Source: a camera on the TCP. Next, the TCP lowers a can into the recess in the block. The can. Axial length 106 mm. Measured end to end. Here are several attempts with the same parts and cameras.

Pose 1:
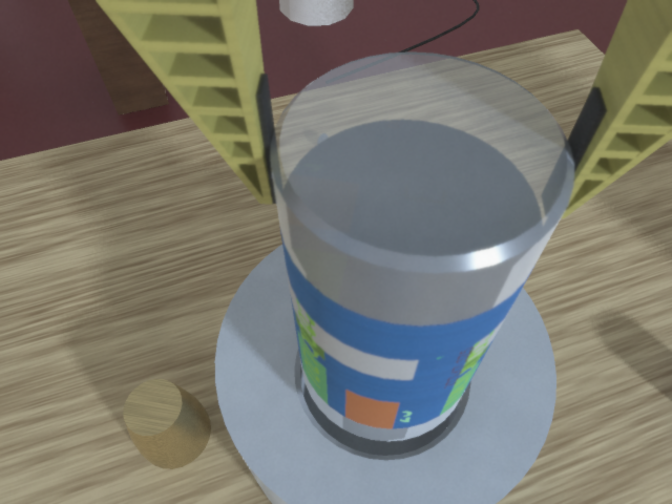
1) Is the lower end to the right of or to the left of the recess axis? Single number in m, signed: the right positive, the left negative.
0.0000
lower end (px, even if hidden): (383, 358)

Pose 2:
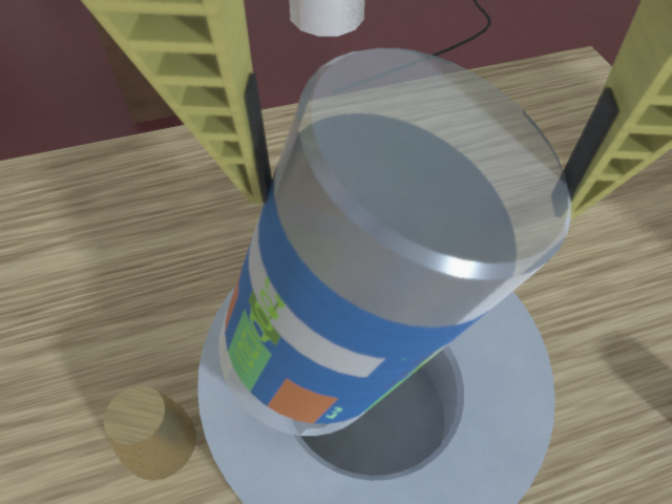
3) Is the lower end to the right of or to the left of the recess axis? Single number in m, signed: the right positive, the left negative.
-0.0244
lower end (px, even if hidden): (303, 351)

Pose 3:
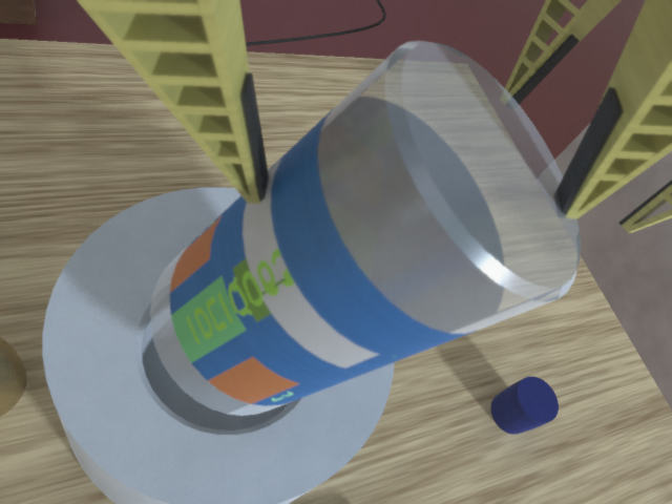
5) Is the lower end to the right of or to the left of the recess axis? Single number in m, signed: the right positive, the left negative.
-0.0008
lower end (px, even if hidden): (235, 325)

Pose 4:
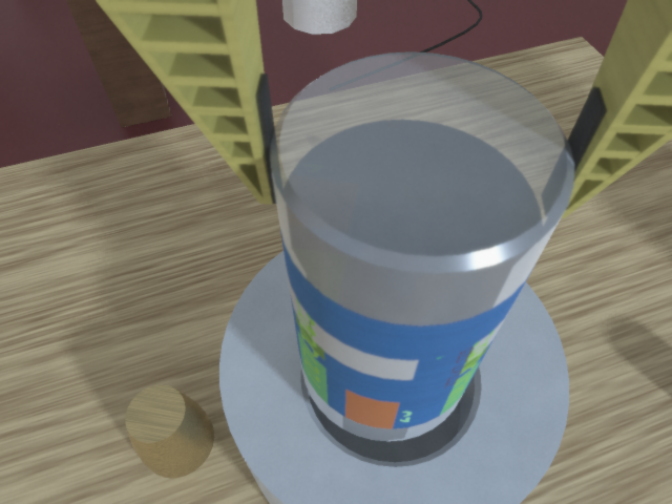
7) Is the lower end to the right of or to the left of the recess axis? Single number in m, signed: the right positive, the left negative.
-0.0032
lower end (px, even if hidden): (383, 358)

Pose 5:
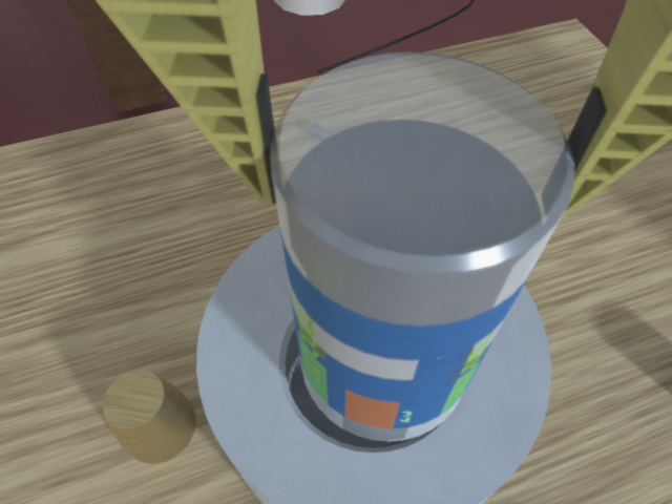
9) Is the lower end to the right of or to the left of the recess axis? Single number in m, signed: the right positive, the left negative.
0.0048
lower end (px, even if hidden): (383, 358)
